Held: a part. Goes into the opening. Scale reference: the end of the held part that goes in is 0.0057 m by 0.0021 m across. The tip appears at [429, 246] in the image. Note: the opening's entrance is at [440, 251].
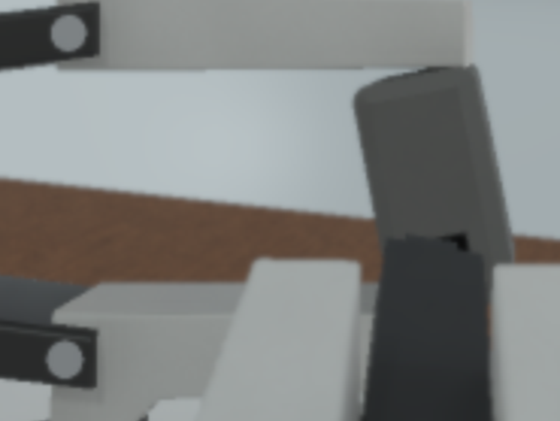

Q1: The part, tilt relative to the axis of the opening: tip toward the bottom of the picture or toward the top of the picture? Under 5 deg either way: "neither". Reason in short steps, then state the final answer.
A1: Tip at [429, 246]
30 mm back along its center line: [426, 362]
If it were straight, that would be at [411, 298]
The difference has a component of 64.8 px toward the bottom of the picture
At about 11.61 px/mm, that's 64.8 / 11.61 = 5.6 mm
Its back end leans asin(5.6 / 30) = 11° that way, so its tip points toward the top of the picture
Answer: up

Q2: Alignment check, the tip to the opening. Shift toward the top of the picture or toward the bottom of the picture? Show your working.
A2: Tip at [429, 246], opening at [440, 251]
Gap along the axis ≈ 16.8 mm
Pushed straight in, it lands at [436, 225]
Its miss has a component of 25.7 px toward the top of the picture
Scale that way ≈ 8.43 px/mm
Offset = 25.7 / 8.43 = 3.0 mm
Answer: down

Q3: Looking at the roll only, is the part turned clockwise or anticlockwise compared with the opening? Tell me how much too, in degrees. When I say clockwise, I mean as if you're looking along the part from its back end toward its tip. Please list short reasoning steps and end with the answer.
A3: Across its tip, its midline runs from [403, 242] to [455, 251]
Matched to the opening, that would run from [403, 251] to [454, 241]
So it's rolled about 22° clockwise
Answer: 22 deg clockwise

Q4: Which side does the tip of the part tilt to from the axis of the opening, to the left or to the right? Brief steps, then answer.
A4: Tip at [429, 246]
30 mm back along its center line: [426, 362]
If it were straight, that would be at [411, 298]
The difference has a component of 14.0 px to the right
At about 11.28 px/mm, that's 14.0 / 11.28 = 1.2 mm
Its back end leans asin(1.2 / 30) = 2° that way, so its tip points to the left
Answer: left
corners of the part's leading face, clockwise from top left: [405, 232], [456, 242], [453, 260], [402, 251]
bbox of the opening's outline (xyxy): [412, 234, 469, 268]
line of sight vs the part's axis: 19 deg
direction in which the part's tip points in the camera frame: [0.02, -0.08, 1.00]
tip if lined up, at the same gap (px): [434, 275]
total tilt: 11 deg
